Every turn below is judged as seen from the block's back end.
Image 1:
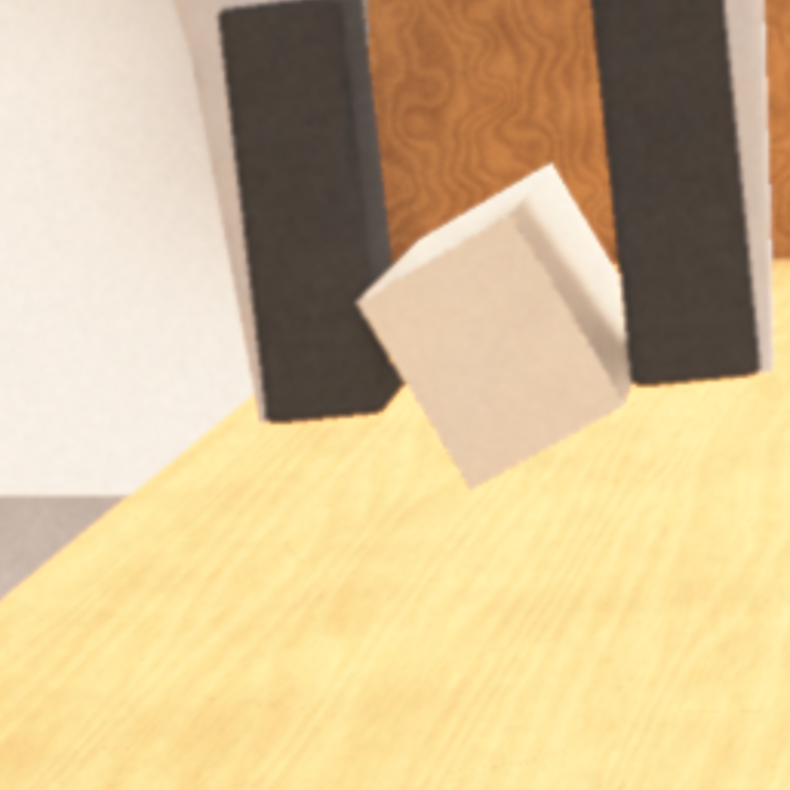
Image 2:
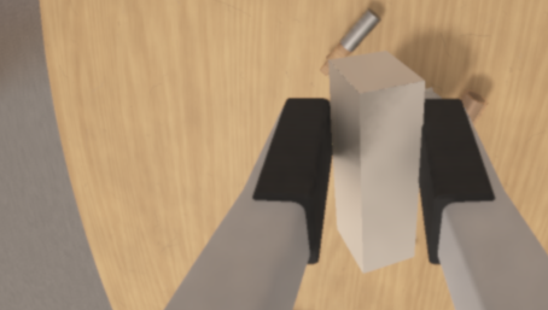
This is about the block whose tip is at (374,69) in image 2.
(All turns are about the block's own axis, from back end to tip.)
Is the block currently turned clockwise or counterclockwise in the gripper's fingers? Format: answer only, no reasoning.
Clockwise
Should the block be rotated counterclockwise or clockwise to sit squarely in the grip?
Counterclockwise
